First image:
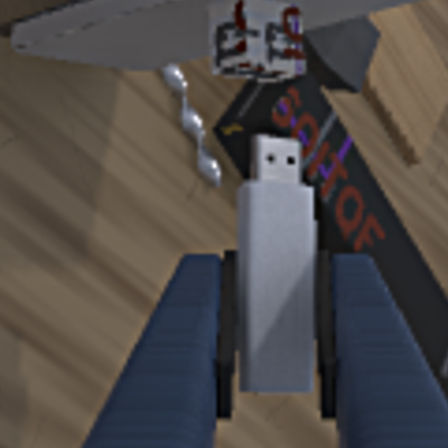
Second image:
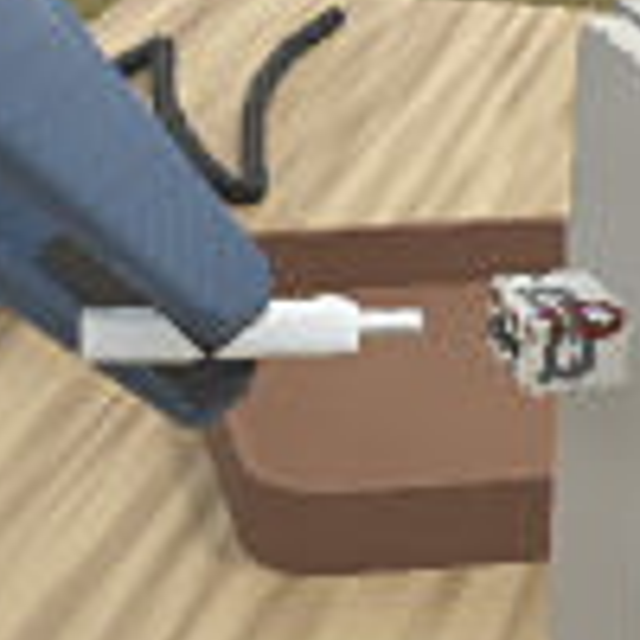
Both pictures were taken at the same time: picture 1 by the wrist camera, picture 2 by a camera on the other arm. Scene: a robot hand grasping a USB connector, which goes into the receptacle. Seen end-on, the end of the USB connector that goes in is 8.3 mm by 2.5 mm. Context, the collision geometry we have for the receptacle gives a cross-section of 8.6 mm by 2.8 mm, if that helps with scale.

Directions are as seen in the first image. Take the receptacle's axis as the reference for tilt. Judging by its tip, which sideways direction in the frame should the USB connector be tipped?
Left

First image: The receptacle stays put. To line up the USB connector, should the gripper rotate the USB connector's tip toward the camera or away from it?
Rotate the tip 5° toward the camera.

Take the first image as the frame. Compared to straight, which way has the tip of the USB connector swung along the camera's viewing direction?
Away from the camera

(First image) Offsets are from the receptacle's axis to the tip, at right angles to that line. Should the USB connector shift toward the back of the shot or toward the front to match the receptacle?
Toward the back

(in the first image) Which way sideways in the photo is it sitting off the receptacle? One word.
right
